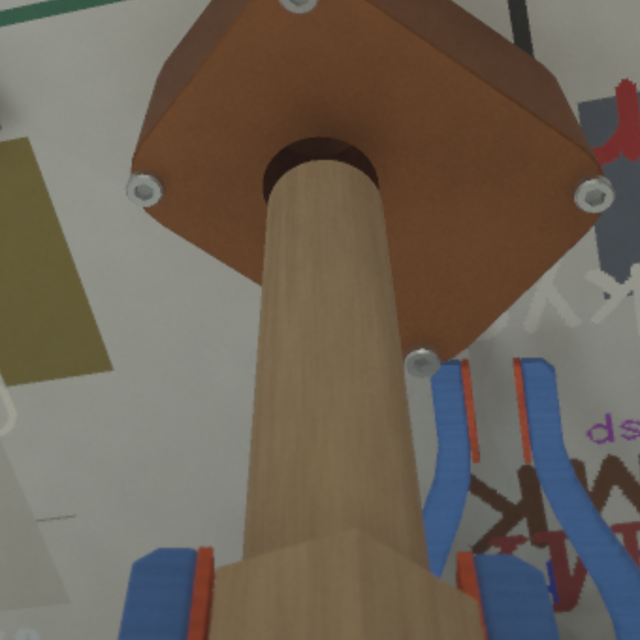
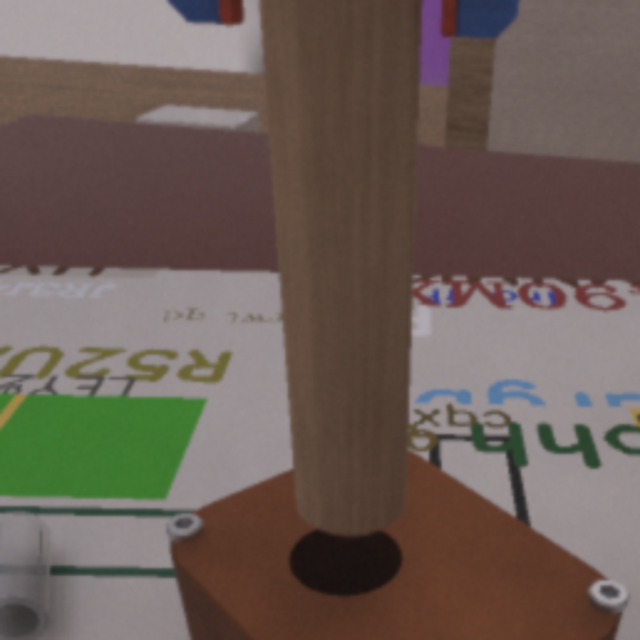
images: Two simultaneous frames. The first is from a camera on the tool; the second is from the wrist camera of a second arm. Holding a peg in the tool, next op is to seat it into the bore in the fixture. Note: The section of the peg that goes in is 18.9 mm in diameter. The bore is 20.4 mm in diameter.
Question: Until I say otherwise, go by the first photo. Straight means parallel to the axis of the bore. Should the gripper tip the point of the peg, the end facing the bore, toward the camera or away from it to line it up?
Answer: Toward the camera
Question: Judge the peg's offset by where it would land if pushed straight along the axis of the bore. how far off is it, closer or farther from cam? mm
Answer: closer, 2.2 mm
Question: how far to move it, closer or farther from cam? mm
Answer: farther, 2.2 mm
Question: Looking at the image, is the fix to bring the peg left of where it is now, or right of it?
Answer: The fix is to bring it left.
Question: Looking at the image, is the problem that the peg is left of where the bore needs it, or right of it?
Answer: It's right of it.
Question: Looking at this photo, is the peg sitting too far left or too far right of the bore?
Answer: It's sitting too far right.
